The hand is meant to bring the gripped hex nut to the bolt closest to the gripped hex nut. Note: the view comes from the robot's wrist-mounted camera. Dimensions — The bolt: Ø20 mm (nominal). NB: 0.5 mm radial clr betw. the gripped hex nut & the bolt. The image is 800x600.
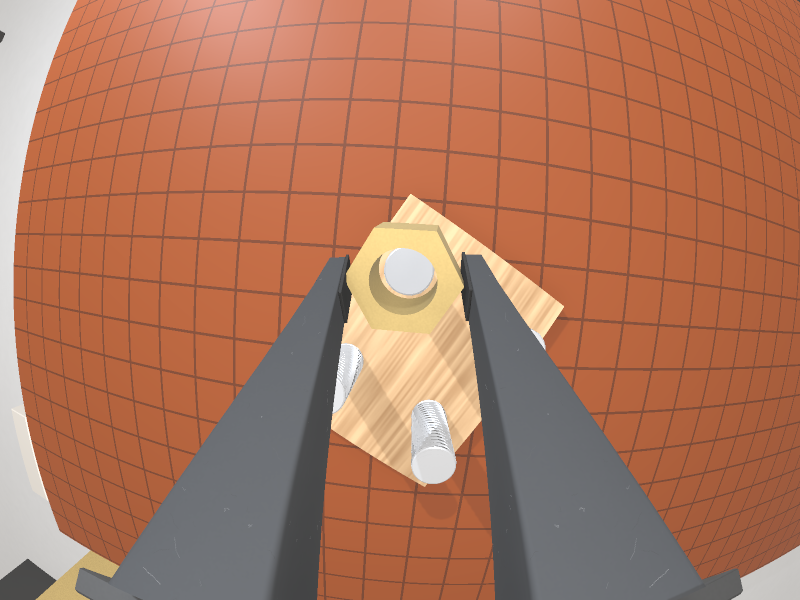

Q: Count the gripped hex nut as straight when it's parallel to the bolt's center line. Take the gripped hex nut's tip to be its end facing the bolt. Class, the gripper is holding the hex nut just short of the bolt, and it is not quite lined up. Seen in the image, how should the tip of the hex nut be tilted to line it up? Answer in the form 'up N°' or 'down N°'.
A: down 13°
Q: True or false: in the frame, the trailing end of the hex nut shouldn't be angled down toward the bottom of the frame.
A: True
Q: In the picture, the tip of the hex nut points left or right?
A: right
